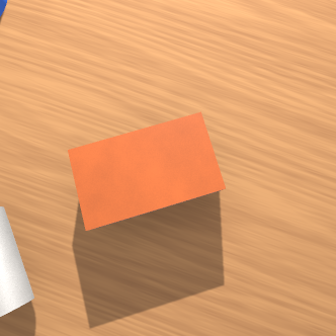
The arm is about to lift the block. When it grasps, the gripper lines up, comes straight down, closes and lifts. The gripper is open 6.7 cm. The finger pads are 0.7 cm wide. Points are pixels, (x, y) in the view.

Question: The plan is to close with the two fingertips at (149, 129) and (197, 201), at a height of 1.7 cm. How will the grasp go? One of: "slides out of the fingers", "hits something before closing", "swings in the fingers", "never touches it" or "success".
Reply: success
